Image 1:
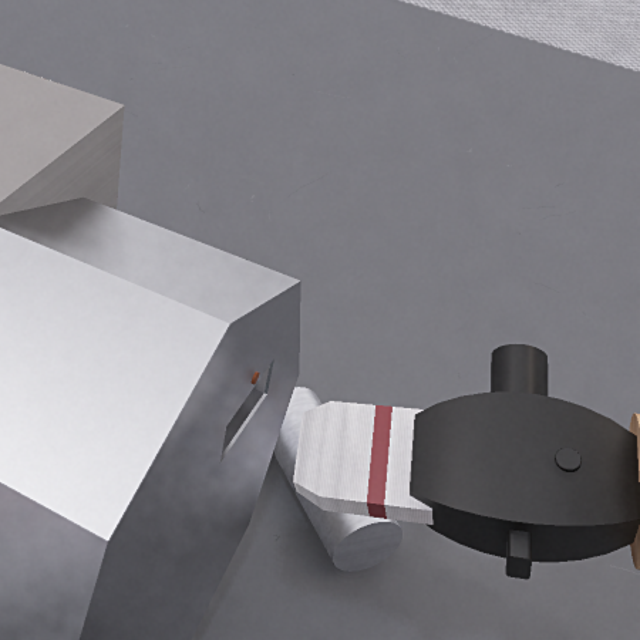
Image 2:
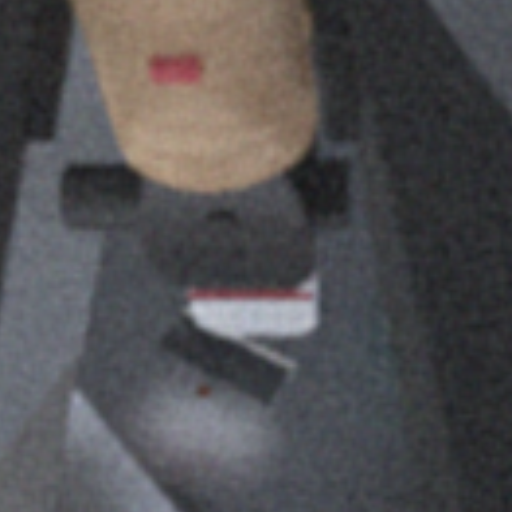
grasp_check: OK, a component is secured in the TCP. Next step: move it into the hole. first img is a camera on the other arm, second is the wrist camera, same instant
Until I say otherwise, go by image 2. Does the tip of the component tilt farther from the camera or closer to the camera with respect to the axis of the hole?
Farther
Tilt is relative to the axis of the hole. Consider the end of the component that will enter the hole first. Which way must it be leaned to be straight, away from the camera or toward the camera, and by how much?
Toward the camera, 11°
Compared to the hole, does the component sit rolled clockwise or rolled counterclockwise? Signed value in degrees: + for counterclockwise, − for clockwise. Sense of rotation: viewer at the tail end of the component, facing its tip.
23
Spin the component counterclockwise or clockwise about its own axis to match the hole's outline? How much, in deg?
23° clockwise
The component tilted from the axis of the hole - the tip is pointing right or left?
Right
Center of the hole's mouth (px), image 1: (247, 409)
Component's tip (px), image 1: (299, 451)
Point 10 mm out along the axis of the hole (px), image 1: (308, 436)
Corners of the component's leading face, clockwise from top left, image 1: (302, 412), (305, 424), (296, 491), (293, 481)
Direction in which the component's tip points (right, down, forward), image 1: [-0.92, -0.02, 0.38]
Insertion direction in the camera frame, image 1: [-0.84, -0.33, 0.42]
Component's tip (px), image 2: (261, 320)
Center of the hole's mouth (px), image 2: (227, 356)
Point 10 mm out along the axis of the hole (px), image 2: (240, 317)
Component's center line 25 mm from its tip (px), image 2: (238, 220)
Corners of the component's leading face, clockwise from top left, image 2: (221, 307), (303, 307), (302, 333), (218, 333)
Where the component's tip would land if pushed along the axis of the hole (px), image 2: (246, 359)
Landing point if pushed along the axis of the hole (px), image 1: (240, 424)
